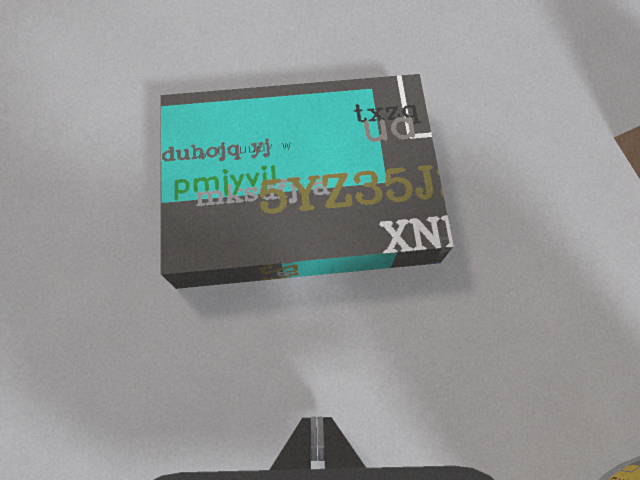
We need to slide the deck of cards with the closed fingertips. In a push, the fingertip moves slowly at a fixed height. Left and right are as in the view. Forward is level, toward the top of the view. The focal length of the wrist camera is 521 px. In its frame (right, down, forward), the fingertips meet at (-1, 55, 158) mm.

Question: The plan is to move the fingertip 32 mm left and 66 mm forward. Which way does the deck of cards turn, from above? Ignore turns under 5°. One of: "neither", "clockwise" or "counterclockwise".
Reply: clockwise

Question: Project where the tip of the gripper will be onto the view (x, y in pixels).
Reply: (223, 218)
